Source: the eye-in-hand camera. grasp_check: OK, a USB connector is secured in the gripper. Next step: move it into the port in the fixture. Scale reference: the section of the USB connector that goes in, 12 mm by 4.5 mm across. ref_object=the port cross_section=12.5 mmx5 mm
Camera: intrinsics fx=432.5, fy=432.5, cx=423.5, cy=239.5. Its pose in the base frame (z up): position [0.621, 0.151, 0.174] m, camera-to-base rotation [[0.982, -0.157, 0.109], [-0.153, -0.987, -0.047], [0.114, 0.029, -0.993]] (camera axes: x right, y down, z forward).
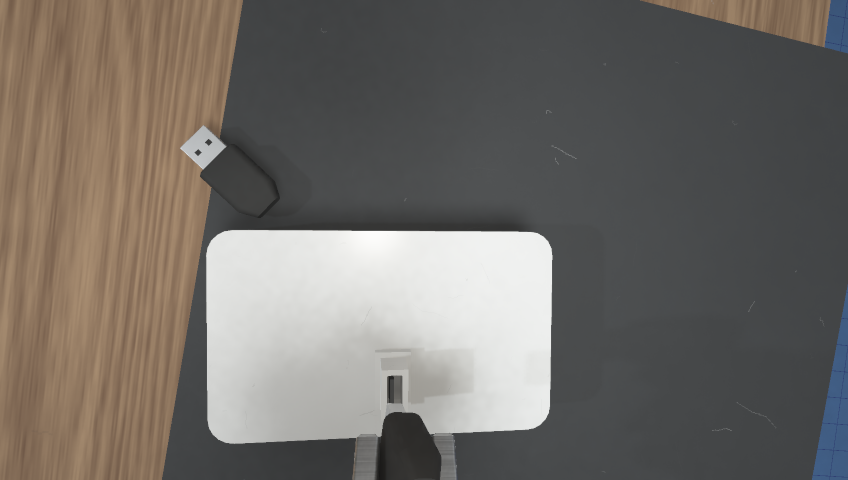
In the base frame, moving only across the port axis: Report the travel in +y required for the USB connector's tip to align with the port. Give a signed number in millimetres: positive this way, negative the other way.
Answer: 1.4
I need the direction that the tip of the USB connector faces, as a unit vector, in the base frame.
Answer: [-0.12, 0.01, -0.99]
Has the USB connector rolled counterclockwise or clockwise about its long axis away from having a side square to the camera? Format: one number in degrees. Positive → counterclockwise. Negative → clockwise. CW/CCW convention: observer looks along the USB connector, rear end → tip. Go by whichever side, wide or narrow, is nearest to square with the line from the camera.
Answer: -27
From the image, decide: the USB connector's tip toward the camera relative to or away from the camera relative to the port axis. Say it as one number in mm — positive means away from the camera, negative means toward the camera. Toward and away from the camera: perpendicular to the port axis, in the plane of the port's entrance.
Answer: 1.5
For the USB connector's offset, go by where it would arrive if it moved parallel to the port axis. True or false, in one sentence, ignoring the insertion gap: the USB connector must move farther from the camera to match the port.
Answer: False, it must not move farther from the camera.
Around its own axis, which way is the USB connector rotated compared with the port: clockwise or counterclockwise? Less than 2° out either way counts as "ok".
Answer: clockwise
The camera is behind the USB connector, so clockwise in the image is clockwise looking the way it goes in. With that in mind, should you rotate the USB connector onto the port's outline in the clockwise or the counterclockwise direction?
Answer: Rotate it in the counterclockwise direction.
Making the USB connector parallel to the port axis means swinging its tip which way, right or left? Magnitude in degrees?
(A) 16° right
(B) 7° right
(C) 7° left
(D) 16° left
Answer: B
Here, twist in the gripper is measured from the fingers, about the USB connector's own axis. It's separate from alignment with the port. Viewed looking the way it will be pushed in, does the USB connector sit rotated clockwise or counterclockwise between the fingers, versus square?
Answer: clockwise
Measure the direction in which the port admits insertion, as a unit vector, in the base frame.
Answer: [0.00, 0.00, -1.00]
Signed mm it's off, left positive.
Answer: 1.8 mm
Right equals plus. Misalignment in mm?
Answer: -1.8 mm
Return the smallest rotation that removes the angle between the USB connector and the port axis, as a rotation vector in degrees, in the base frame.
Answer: [-1, -7, 0]
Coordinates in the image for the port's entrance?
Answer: (394, 394)
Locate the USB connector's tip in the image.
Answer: (391, 424)
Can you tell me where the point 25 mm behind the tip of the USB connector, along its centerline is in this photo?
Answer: (409, 472)
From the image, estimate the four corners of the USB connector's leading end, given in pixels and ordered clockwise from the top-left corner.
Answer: (386, 402), (402, 403), (396, 445), (380, 445)
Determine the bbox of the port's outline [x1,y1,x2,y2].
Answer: [386, 375, 402, 414]
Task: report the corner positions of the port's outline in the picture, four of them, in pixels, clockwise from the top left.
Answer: (386, 375), (402, 375), (402, 413), (386, 414)
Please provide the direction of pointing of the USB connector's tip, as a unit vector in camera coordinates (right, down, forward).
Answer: [-0.23, -0.02, 0.97]
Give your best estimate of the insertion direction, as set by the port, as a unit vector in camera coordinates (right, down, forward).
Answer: [-0.11, -0.03, 0.99]
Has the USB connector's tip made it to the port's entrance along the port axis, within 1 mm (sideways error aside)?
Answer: no
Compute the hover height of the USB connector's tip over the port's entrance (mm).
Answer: 16.9 mm
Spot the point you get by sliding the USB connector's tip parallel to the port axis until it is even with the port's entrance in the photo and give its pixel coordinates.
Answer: (389, 400)
